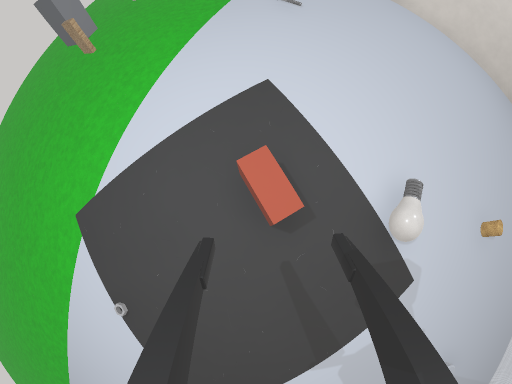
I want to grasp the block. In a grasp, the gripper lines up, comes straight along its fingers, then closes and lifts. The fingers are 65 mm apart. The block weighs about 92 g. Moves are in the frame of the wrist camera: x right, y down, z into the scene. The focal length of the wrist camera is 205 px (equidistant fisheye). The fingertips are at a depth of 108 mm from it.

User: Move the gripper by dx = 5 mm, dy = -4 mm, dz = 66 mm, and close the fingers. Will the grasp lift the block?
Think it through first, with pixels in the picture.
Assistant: Open fingertips: (235, 220) and (310, 218)
Their height above the table: 52 mm
Way in: clear.
Between the pads: nothing. They close 7 mm short of it.
Answer: No.

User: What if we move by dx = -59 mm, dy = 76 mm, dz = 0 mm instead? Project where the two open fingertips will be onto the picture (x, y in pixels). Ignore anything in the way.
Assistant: (143, 334) and (230, 346)

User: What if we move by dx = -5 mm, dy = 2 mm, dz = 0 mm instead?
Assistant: (205, 246) and (322, 243)

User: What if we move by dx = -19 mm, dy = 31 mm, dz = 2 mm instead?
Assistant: (186, 288) and (295, 289)

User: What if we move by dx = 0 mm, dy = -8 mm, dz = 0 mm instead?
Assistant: (213, 229) and (331, 225)
